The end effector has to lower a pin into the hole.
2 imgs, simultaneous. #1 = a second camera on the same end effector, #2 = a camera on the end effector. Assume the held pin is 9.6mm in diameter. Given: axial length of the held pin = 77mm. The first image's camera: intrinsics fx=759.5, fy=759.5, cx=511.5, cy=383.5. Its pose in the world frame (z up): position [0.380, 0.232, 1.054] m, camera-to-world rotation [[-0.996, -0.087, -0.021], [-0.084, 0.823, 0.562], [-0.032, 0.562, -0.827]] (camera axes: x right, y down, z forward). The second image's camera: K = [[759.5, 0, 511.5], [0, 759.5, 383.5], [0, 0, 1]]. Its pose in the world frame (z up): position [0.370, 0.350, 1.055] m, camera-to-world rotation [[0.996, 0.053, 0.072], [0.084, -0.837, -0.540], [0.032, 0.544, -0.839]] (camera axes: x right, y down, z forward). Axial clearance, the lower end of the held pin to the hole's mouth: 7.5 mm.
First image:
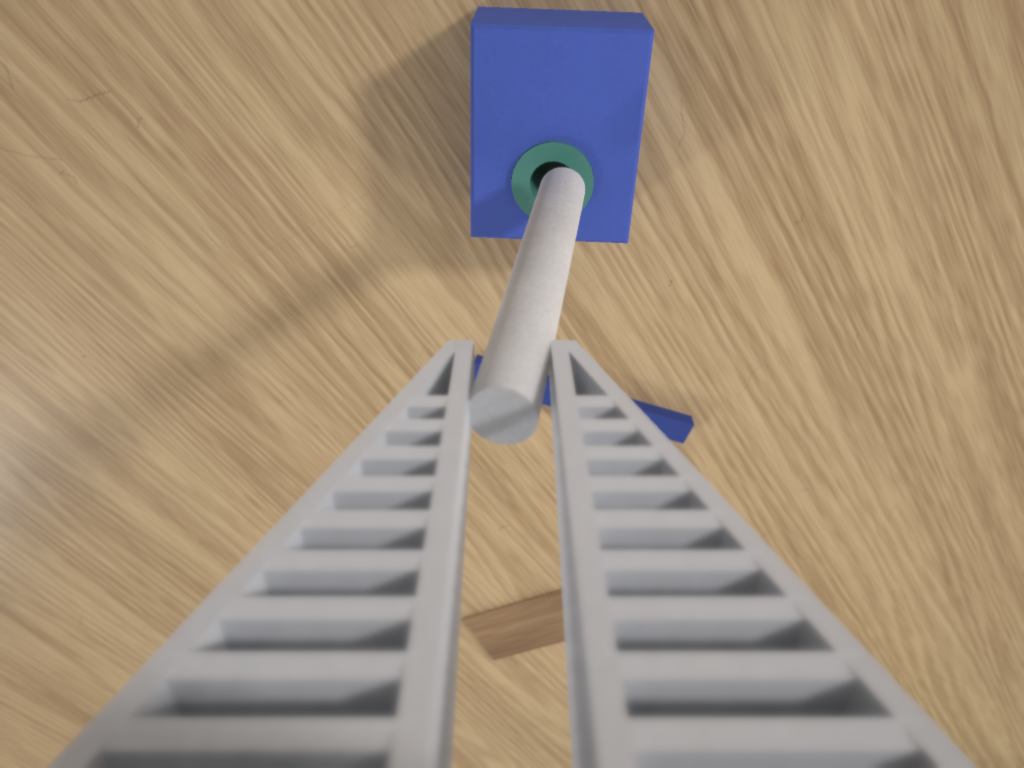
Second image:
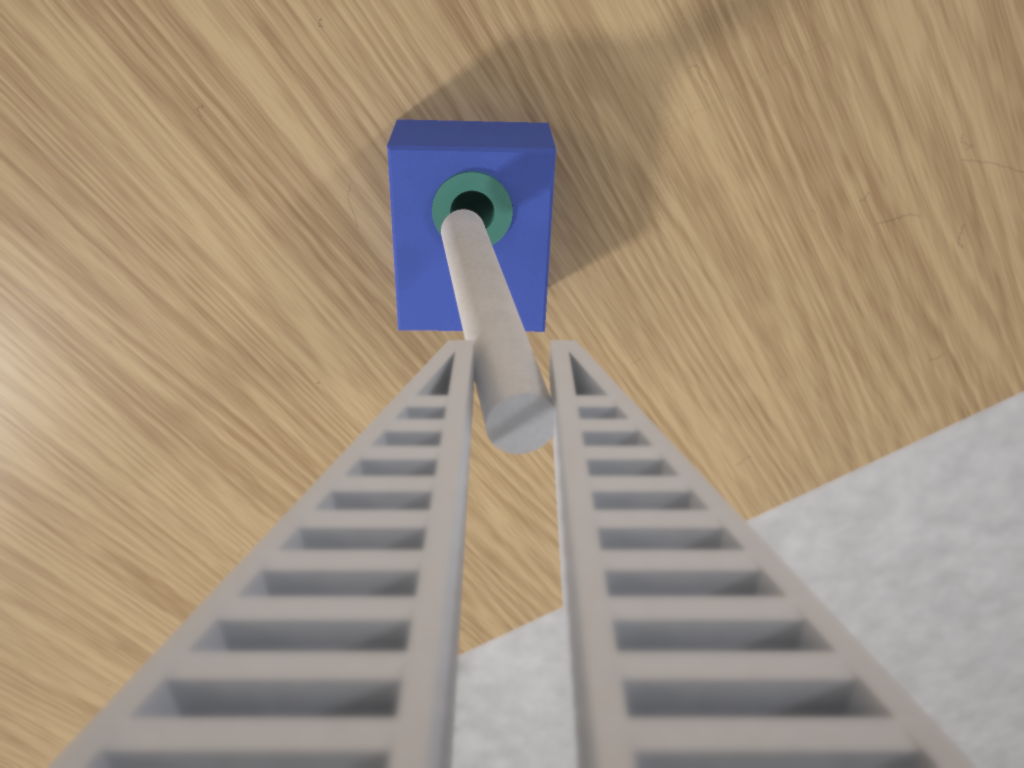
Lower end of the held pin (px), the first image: (562, 189)
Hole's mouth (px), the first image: (552, 183)
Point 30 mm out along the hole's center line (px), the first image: (554, 238)
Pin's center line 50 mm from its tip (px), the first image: (530, 310)
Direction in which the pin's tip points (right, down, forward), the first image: [0.16, -0.59, 0.79]
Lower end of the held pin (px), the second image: (462, 230)
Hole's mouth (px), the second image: (472, 212)
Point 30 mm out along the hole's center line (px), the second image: (470, 267)
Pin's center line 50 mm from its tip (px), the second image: (493, 332)
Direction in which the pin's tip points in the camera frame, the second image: [-0.16, -0.50, 0.85]
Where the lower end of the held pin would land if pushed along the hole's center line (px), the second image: (463, 218)
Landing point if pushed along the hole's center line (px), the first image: (561, 177)
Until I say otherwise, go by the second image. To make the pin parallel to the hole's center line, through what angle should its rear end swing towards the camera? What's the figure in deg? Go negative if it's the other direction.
-3
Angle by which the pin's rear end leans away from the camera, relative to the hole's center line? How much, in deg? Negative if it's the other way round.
-3
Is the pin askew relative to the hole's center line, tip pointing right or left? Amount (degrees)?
Left, 7°
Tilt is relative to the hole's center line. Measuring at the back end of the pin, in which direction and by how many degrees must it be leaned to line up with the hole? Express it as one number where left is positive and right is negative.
+7°
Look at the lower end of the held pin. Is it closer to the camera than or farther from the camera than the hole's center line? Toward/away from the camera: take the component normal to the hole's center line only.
Farther
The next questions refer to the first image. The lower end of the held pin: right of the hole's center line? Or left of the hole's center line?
Right
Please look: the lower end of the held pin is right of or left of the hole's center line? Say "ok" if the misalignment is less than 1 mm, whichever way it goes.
Right
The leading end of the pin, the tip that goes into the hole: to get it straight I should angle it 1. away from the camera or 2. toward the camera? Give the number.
1
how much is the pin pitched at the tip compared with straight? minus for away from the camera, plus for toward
+2°
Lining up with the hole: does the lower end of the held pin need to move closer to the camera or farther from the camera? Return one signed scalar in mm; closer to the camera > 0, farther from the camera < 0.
-1.3
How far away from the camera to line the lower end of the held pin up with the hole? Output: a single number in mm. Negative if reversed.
1.3
